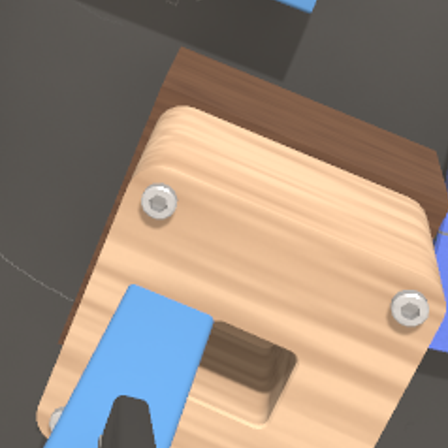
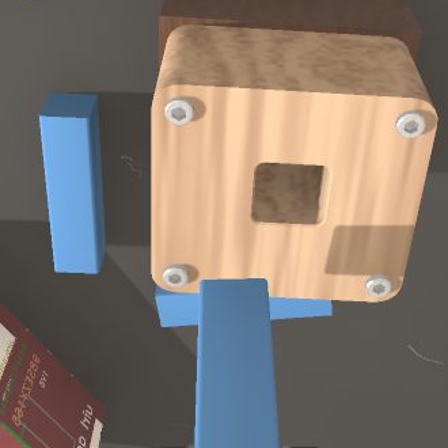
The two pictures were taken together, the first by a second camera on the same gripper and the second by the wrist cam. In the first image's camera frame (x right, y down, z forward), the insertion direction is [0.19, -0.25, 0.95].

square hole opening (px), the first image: (238, 375)
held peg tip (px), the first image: (159, 336)
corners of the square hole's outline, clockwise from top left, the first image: (212, 319), (300, 357), (263, 430), (178, 392)
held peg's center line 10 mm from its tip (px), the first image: (142, 375)
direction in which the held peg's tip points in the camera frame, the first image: [0.27, -0.26, 0.93]
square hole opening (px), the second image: (290, 195)
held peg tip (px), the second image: (233, 302)
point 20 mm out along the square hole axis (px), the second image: (295, 258)
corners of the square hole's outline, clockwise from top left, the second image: (257, 163), (331, 167), (322, 226), (252, 222)
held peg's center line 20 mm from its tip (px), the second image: (235, 387)
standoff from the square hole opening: 16.1 mm
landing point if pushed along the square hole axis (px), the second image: (235, 250)
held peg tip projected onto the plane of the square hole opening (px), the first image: (174, 283)
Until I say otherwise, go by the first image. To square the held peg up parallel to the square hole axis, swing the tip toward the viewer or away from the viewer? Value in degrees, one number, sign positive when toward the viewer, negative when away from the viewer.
-1
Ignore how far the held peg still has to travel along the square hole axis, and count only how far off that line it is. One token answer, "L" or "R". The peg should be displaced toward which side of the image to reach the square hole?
R
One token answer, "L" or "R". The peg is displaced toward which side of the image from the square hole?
L
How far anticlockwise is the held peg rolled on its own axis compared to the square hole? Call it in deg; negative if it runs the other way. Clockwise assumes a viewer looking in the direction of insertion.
4
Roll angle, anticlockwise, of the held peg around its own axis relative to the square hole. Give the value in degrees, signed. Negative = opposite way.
4
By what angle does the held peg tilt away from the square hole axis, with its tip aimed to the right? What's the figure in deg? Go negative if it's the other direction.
4
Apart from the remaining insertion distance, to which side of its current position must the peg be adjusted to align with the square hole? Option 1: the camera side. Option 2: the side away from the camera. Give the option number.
2
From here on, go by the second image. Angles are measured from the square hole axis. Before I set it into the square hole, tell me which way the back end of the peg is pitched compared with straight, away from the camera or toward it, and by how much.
Away from the camera by 4°
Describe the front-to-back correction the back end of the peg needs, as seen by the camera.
Leaning toward the camera
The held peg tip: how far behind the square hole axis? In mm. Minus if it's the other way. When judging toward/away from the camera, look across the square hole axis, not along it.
14.4
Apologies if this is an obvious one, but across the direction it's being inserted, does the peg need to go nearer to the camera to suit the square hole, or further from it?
nearer
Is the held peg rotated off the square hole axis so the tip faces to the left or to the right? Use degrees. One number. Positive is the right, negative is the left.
-2
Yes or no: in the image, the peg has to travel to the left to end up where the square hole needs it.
No
